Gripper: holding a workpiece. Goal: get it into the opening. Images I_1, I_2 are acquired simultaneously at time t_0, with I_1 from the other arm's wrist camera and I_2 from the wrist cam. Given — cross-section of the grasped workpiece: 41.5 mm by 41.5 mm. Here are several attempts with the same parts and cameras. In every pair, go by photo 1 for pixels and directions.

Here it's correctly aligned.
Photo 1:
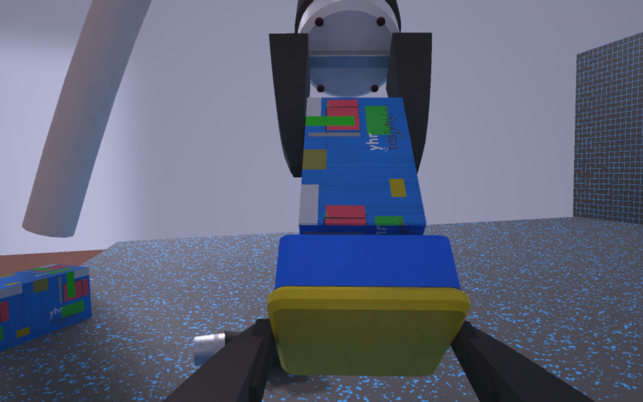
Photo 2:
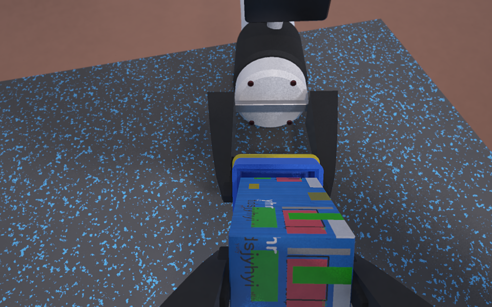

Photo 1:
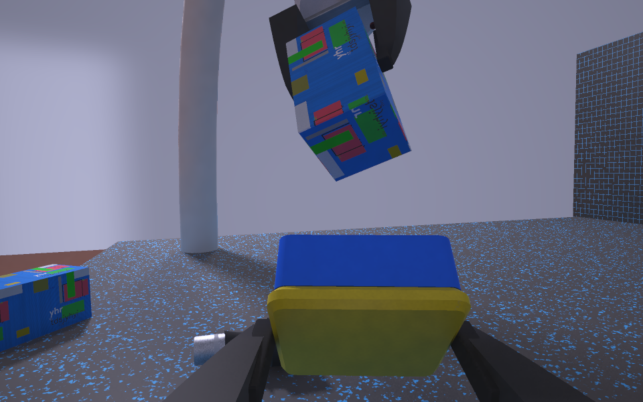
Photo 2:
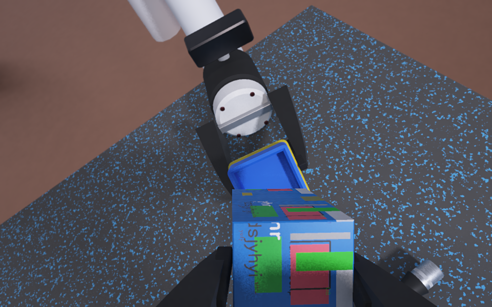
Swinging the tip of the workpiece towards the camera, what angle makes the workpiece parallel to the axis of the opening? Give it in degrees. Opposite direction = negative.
5.3

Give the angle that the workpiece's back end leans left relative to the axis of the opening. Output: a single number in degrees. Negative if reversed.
7.9
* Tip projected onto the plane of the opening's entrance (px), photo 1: [366, 280]
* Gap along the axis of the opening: 73 mm

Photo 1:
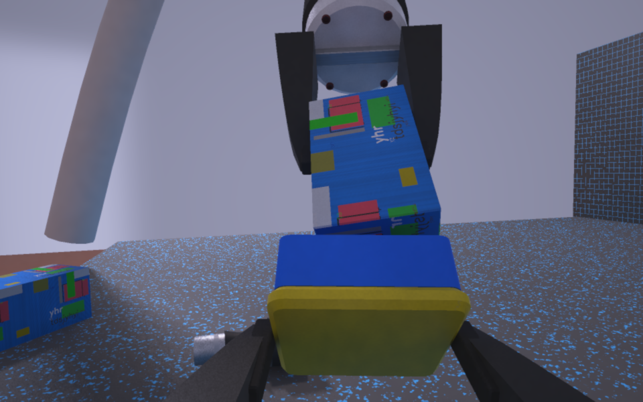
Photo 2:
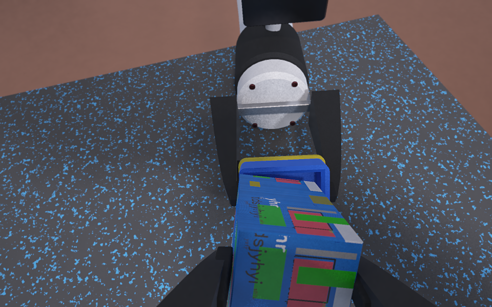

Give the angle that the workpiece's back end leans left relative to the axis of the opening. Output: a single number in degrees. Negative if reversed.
3.3
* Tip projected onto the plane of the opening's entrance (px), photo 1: [383, 277]
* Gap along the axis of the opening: 9 mm

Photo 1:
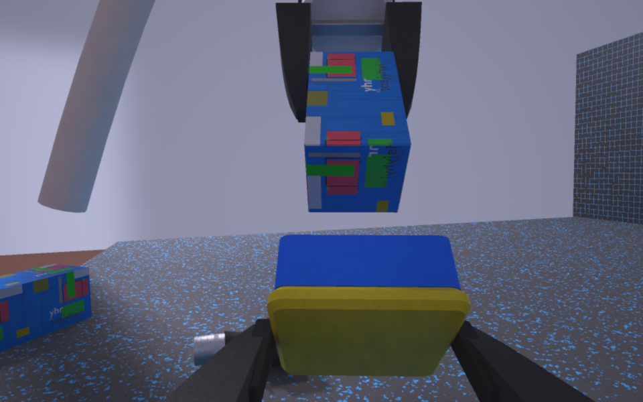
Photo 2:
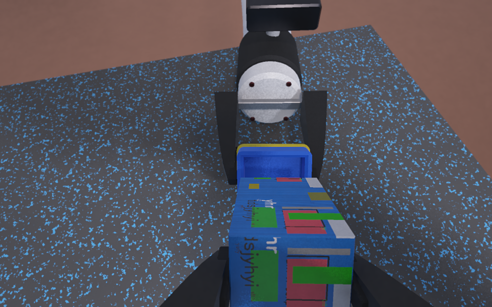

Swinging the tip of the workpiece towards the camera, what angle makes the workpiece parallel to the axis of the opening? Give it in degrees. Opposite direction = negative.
0.0

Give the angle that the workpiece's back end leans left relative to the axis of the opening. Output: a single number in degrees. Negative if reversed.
0.0
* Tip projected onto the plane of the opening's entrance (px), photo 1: [360, 279]
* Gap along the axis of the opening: 47 mm

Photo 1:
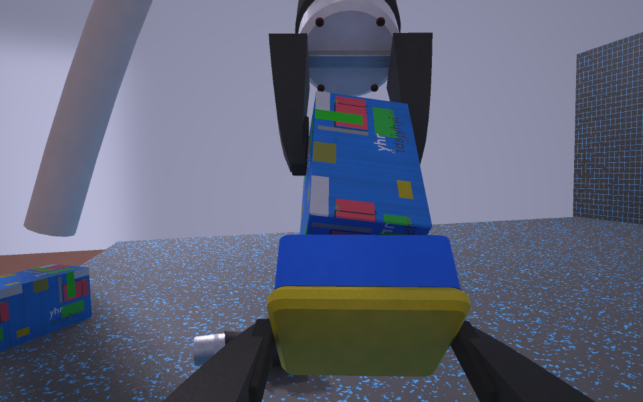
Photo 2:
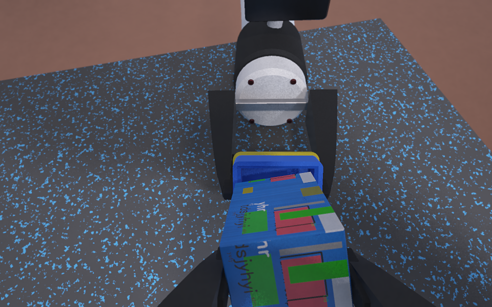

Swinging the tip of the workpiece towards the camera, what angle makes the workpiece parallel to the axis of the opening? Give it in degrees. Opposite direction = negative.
-0.5

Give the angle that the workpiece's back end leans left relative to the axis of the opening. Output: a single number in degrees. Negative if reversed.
-0.2
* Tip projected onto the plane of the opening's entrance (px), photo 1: [359, 280]
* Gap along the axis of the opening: 10 mm

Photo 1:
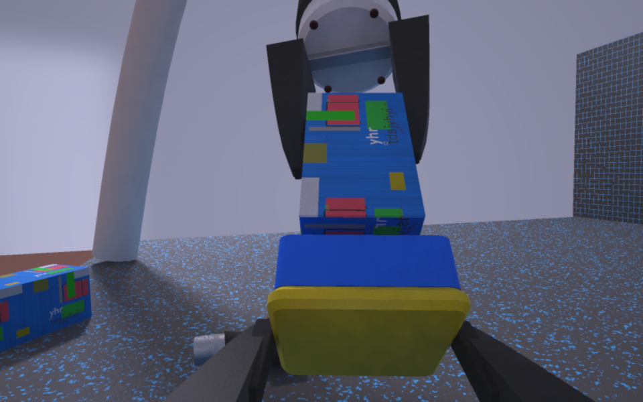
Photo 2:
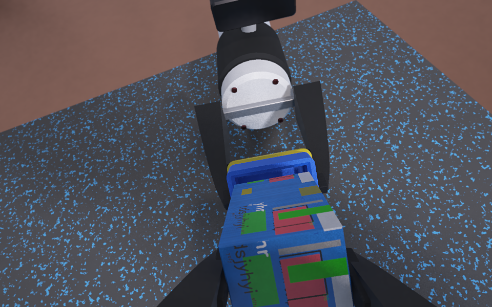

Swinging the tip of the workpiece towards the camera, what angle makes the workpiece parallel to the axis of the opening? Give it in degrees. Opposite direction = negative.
0.0

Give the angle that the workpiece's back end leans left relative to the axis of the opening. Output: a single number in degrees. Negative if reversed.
-0.2
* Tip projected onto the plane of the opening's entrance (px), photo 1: [360, 279]
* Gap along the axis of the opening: 11 mm
